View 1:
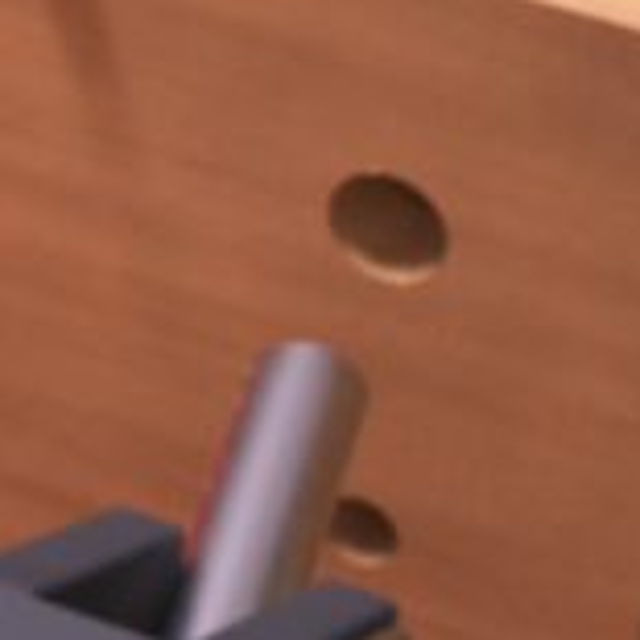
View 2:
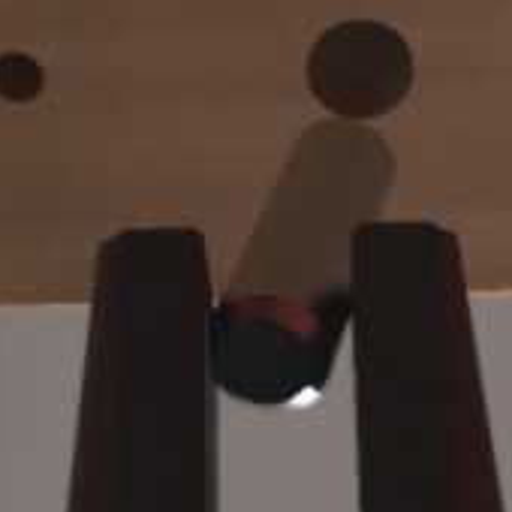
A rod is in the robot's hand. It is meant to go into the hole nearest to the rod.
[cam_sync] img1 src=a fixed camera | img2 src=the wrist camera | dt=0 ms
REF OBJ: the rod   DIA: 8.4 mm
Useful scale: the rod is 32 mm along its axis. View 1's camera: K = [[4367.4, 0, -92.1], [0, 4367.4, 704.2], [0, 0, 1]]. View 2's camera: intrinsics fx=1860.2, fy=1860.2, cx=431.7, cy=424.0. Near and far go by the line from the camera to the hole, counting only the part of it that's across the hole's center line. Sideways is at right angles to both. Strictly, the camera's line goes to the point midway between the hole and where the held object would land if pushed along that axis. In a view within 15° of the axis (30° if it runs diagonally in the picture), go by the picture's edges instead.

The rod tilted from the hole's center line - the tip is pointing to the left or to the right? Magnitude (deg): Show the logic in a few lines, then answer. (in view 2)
Tip at (344, 163)
30 mm back along its center line: (269, 348)
If it were straight, that would be at (359, 382)
The difference has a component of 86.6 px to the left
At about 15.74 px/mm, that's 86.6 / 15.74 = 5.5 mm
Its rear end leans asin(5.5 / 30) = 11° that way, so its tip points to the right
Final answer: right, 11 degrees

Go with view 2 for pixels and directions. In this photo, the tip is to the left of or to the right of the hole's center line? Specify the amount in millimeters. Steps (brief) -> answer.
Tip at (344, 163), hole at (360, 70)
Gap along the axis ≈ 17.0 mm
Pushed straight in, it lands at (338, 69)
Its miss has a component of 21.9 px to the left
Scale that way ≈ 11.84 px/mm
Offset = 21.9 / 11.84 = 1.8 mm
Final answer: left, 1.8 mm

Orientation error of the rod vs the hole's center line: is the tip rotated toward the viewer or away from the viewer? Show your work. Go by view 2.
Tip at (344, 163)
30 mm back along its center line: (269, 348)
If it were straight, that would be at (359, 382)
The difference has a component of 35.0 px toward the viewer
At about 13.1 px/mm, that's 35.0 / 13.1 = 2.7 mm
Its rear end leans asin(2.7 / 30) = 5° that way, so its tip points away from the viewer
Final answer: away

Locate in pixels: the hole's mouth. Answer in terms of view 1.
(387, 227)

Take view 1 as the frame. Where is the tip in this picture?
(312, 377)

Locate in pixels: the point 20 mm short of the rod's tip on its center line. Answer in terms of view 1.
(240, 588)

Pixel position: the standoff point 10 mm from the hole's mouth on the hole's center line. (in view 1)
(329, 308)

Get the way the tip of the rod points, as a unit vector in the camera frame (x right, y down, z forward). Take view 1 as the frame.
[0.29, -0.73, 0.62]

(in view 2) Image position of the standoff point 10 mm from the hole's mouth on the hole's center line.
(365, 123)

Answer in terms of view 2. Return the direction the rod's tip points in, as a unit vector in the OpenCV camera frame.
[0.12, -0.51, 0.85]

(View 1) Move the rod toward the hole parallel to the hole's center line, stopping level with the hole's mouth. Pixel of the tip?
(411, 236)
